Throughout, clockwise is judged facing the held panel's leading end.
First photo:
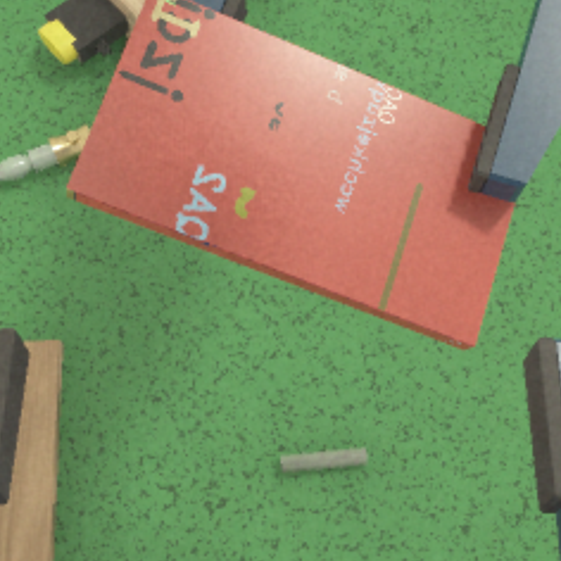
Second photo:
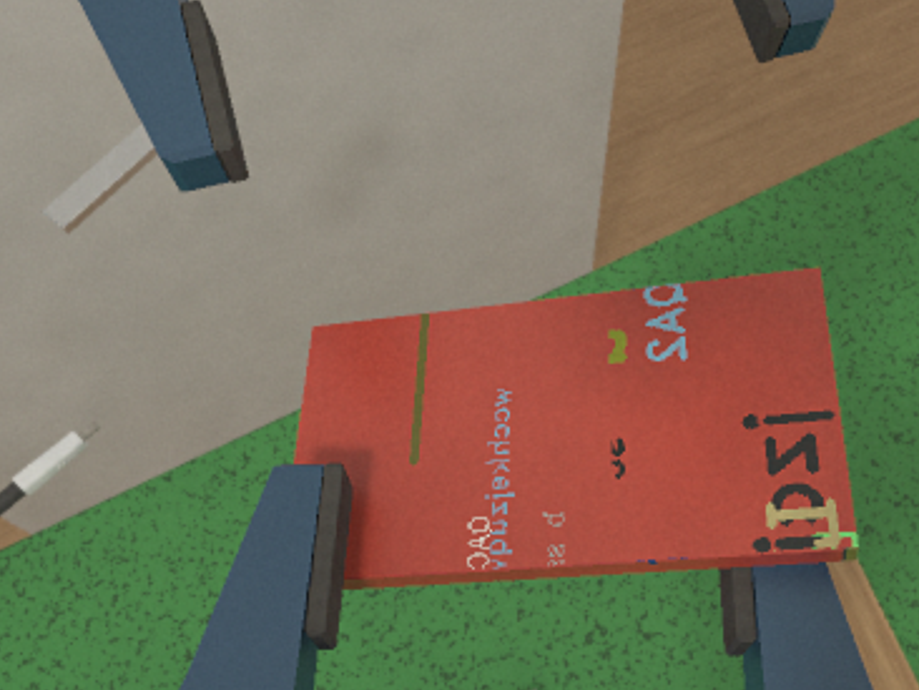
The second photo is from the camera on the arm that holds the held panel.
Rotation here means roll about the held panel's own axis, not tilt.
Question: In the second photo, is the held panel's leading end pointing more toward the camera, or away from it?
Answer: Away
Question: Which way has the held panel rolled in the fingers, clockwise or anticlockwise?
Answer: Clockwise
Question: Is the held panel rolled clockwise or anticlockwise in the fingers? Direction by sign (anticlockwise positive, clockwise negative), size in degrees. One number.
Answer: -14
